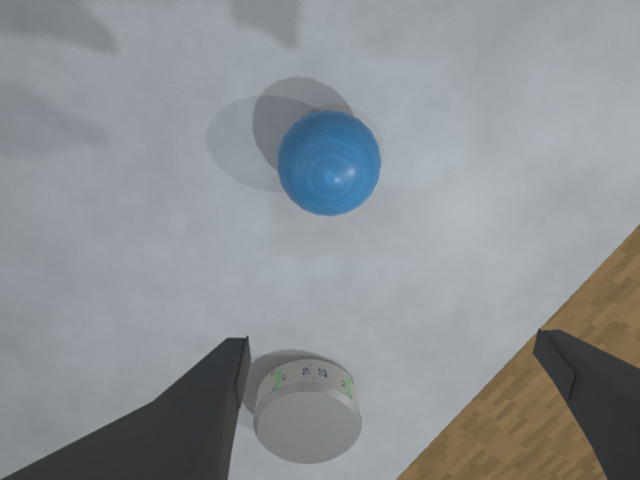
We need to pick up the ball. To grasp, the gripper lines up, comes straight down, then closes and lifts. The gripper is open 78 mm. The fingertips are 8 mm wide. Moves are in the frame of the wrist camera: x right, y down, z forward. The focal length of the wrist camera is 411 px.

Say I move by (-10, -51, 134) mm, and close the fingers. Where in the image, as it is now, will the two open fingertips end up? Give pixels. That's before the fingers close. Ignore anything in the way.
(271, 204) and (401, 201)

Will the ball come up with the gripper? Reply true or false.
false
